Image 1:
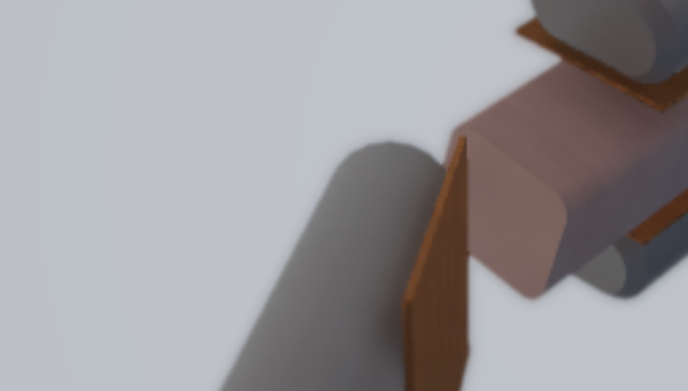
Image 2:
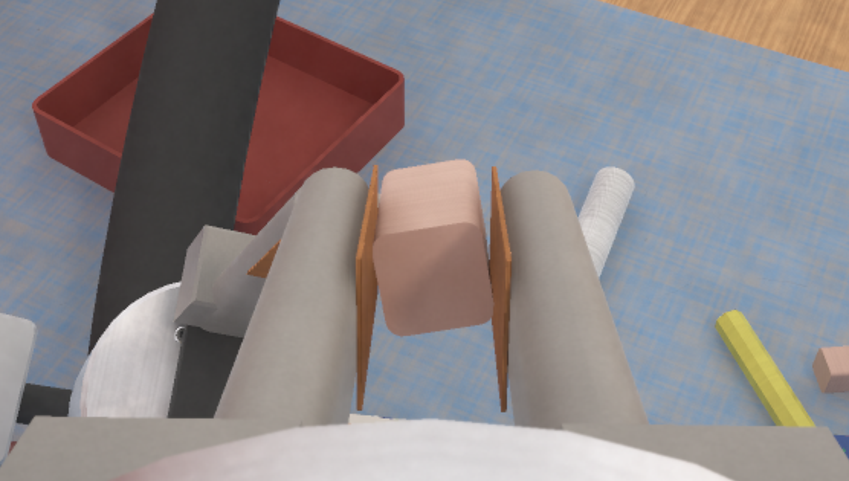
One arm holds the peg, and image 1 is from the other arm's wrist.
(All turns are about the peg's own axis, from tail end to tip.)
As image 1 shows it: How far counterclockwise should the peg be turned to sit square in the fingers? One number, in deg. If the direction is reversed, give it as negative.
+10

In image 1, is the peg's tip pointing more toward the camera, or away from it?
toward

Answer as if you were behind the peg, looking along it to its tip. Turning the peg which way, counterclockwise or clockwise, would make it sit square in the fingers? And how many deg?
clockwise, 10°
